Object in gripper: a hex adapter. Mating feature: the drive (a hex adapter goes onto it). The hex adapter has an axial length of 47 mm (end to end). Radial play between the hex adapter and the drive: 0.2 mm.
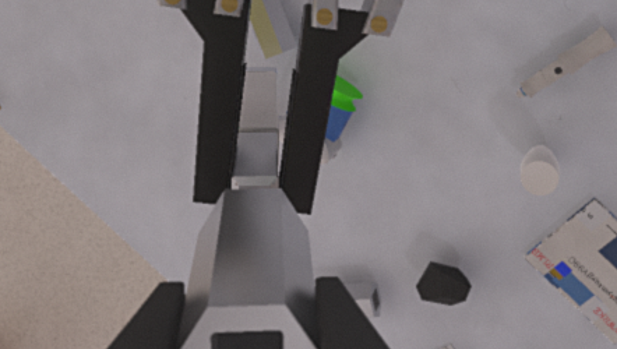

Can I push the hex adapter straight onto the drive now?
Yes. It's lined up and straight, so push it straight on.
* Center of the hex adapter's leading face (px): (253, 231)
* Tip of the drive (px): (255, 200)
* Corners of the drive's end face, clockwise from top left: (235, 183), (274, 182), (274, 217), (236, 217)
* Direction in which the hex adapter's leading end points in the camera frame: [-0.08, -0.31, 0.95]
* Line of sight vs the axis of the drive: 27°
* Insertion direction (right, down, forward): [-0.08, -0.31, 0.95]
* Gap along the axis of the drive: 17 mm
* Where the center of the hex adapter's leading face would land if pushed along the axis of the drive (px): (255, 200)
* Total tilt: 0°
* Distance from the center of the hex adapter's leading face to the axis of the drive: 0 mm
